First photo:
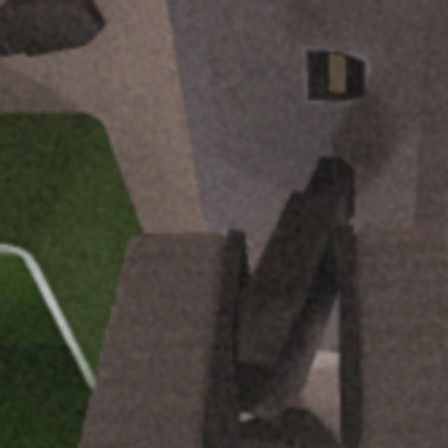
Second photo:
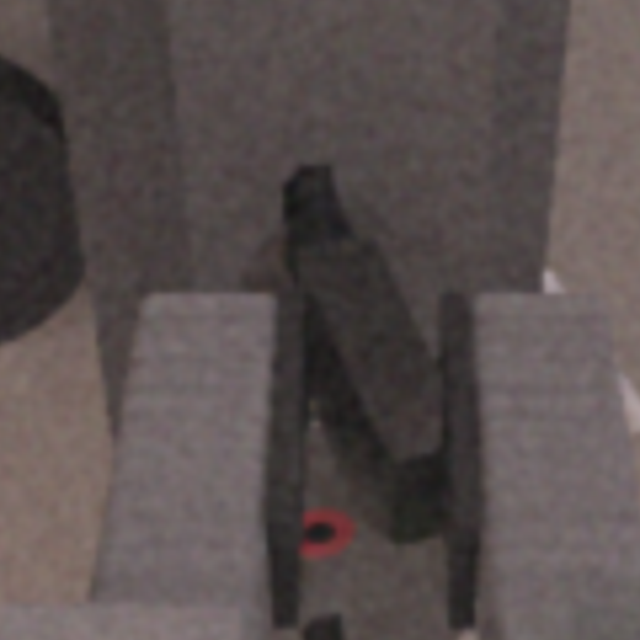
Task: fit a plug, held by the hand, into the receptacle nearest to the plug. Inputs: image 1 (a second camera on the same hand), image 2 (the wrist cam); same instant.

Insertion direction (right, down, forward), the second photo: [-0.13, -0.67, 0.73]
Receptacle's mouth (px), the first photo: x=338, y=192
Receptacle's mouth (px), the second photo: x=309, y=226
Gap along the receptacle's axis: 1.6 mm
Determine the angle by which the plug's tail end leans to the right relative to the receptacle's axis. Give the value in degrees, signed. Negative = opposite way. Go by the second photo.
9
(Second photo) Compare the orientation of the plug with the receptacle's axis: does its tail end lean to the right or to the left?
Right
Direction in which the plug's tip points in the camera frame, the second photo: [-0.29, -0.66, 0.69]
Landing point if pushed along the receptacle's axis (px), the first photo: x=337, y=184
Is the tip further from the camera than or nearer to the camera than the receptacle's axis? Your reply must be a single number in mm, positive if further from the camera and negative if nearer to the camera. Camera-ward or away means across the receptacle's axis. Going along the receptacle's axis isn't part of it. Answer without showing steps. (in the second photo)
1.8
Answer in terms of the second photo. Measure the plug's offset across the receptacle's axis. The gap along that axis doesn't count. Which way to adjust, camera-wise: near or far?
Near.
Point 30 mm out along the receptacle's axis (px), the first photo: x=309, y=366
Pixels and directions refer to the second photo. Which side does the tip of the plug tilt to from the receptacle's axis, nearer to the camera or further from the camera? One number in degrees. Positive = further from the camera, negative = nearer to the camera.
-2
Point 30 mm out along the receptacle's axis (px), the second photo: x=346, y=438
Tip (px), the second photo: x=312, y=251
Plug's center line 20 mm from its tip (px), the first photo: x=293, y=296
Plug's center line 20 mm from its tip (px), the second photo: x=371, y=386
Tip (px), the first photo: x=336, y=191
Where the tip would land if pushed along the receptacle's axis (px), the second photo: x=311, y=241
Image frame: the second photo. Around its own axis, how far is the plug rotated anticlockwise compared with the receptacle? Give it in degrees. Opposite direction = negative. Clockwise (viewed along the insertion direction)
0
